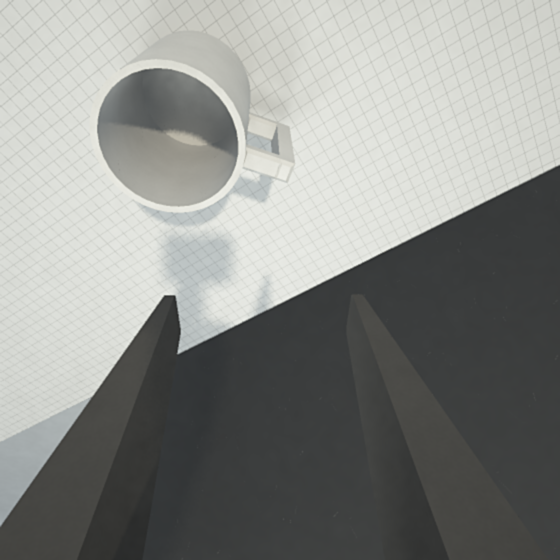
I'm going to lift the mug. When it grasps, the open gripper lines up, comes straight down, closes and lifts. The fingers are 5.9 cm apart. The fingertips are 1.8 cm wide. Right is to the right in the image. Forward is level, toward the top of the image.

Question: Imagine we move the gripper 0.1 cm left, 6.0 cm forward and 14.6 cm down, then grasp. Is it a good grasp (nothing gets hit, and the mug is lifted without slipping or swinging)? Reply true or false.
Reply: false
